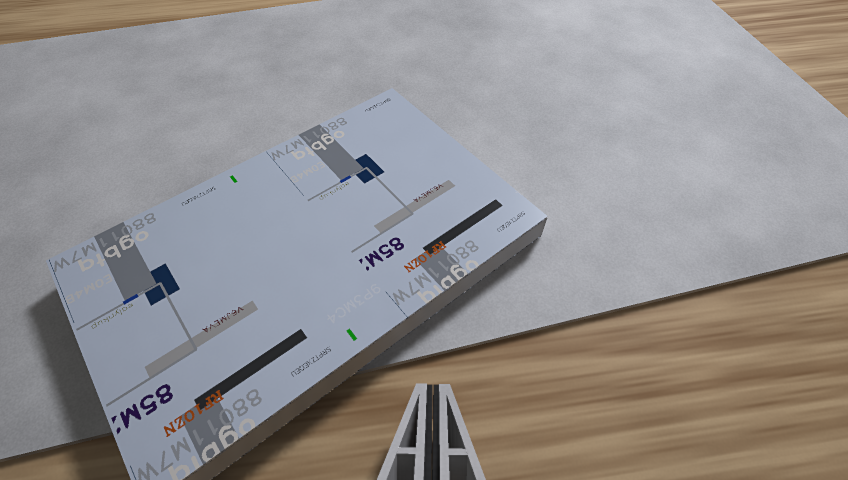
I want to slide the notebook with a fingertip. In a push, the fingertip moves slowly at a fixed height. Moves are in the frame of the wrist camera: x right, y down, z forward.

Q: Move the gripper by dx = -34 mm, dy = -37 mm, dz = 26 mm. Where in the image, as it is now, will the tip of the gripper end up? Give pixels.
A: (335, 276)

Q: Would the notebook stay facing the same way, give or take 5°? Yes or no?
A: Yes

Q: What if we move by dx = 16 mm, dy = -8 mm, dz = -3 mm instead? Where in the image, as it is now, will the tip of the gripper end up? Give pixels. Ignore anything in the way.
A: (487, 383)

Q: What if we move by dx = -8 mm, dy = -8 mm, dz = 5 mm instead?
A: (406, 376)
